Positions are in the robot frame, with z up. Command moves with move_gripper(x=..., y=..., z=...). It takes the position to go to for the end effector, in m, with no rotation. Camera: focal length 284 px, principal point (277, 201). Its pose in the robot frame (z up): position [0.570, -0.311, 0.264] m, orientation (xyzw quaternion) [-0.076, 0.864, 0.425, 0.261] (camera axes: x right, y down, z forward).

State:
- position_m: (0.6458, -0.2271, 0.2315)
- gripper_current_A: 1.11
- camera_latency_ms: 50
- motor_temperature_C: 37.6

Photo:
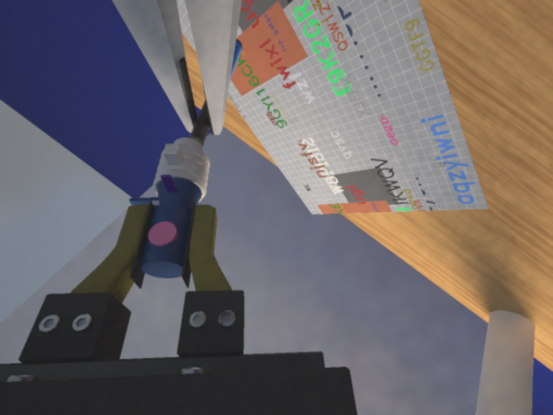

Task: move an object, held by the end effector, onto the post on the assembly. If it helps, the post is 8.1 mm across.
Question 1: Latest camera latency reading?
50 ms
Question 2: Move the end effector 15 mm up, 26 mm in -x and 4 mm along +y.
move_gripper(x=0.6198, y=-0.2231, z=0.2465)
